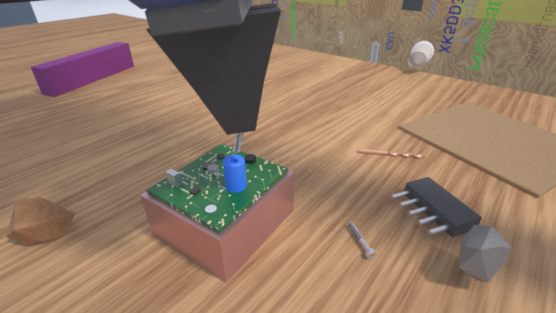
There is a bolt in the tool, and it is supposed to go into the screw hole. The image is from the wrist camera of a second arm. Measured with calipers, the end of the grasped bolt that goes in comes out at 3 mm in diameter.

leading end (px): (236, 150)
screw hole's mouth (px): (233, 160)
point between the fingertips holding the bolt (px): (242, 123)
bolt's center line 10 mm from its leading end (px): (239, 135)
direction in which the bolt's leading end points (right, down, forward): [-0.25, 0.72, 0.65]
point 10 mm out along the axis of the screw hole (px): (231, 142)
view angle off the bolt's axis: 48.6 deg
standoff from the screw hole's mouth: 4.8 mm
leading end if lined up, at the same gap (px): (232, 151)
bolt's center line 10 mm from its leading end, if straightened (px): (234, 132)
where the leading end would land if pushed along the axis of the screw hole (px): (237, 159)
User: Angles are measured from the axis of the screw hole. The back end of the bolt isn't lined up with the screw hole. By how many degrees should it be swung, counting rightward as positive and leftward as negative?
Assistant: -13.1°
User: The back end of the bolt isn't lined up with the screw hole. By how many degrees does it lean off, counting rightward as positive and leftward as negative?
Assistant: +13.1°
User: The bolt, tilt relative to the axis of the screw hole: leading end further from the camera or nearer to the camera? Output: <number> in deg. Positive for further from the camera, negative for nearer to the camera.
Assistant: 11.7
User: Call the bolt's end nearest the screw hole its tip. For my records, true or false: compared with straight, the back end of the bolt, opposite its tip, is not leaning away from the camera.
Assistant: True
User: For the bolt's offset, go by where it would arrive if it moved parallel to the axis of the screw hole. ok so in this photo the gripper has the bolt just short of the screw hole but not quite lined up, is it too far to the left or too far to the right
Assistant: too far to the right
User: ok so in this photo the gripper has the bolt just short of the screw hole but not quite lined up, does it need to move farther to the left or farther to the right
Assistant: farther to the left
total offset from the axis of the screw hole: 1.8 mm
